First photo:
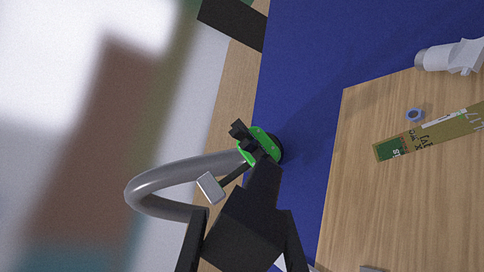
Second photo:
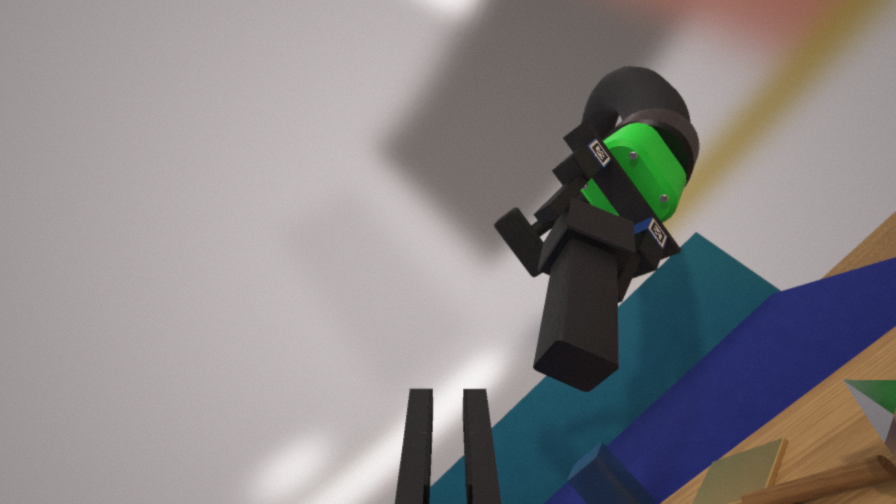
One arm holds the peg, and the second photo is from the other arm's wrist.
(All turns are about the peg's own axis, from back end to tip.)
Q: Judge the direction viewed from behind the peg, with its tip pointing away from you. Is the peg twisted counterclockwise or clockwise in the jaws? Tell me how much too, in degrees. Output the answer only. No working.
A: 26° clockwise
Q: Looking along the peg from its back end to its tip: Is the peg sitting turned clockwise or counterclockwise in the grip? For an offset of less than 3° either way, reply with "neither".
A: Clockwise
